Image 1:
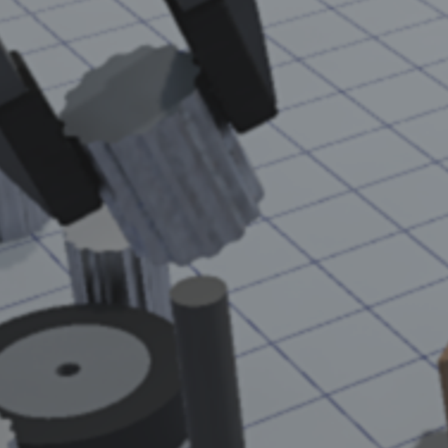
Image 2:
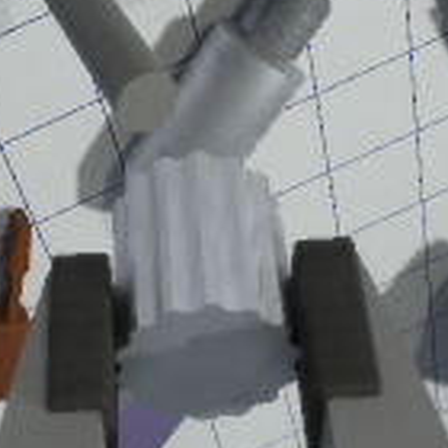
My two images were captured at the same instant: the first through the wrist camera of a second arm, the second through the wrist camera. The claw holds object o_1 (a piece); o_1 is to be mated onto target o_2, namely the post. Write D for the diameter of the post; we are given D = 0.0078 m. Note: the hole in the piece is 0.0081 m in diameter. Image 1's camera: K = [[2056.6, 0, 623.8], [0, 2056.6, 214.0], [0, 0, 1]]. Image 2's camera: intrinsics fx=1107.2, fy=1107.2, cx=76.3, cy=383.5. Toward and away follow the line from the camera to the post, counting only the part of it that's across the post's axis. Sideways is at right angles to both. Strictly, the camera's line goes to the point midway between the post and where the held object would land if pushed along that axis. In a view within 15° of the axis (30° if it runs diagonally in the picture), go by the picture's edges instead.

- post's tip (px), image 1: (198, 290)
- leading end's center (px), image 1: (197, 215)
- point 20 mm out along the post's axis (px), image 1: (182, 161)
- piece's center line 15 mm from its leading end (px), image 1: (150, 131)
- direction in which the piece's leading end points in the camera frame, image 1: [0.25, 0.70, 0.66]
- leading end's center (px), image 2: (195, 216)
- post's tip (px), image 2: (147, 103)
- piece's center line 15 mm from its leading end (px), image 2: (203, 318)
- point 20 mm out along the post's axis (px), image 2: (213, 200)
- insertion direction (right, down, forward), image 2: [-0.30, -0.68, 0.67]
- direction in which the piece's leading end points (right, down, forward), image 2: [0.01, -0.79, 0.61]
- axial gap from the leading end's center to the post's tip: 14.9 mm
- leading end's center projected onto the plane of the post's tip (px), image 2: (149, 144)
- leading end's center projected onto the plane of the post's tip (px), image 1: (208, 311)

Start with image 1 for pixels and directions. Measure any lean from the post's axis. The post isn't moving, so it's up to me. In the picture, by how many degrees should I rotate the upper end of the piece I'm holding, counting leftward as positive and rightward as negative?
-17°

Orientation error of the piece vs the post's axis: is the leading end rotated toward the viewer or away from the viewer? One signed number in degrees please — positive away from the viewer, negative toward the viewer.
+9

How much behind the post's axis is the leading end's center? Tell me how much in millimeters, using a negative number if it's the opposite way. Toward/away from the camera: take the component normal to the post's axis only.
-5.7

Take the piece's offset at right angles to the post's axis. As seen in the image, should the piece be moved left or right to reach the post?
Left

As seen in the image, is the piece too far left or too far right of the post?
Too far right
